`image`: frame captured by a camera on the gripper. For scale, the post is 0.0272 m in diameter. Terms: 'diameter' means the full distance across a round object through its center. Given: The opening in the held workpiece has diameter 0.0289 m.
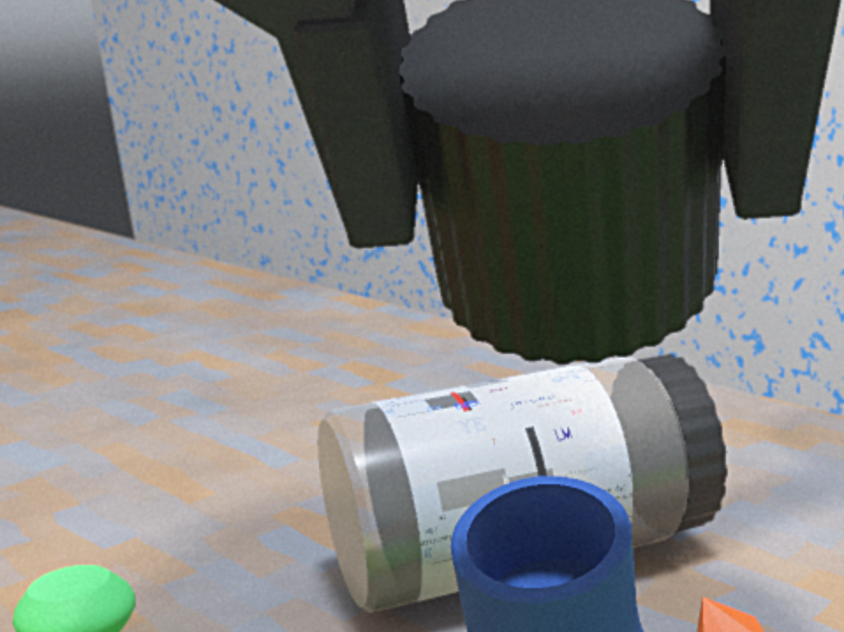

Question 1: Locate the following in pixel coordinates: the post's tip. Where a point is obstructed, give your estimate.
(540, 533)
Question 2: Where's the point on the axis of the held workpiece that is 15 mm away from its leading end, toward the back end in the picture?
(569, 166)
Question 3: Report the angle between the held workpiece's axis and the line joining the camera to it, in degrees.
50.6
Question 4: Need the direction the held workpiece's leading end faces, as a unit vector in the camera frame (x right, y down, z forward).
[0.05, 0.68, 0.73]
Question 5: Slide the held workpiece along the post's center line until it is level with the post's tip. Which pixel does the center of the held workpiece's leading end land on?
(601, 530)
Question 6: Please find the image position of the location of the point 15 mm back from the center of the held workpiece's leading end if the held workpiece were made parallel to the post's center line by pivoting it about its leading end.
(567, 156)
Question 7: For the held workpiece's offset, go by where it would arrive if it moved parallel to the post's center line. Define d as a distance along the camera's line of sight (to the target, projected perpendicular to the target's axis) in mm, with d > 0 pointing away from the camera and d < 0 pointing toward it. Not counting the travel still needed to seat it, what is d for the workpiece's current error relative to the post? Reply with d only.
-0.9
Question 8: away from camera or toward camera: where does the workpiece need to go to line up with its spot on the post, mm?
away from camera, 0.9 mm
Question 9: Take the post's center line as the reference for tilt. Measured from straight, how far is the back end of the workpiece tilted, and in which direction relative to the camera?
8.7°, toward the camera
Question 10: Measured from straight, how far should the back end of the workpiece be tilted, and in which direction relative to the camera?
8.7°, away from the camera
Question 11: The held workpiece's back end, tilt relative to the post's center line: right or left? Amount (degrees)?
0.4° right
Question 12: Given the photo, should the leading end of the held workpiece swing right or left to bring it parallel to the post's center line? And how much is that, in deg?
0.4° right
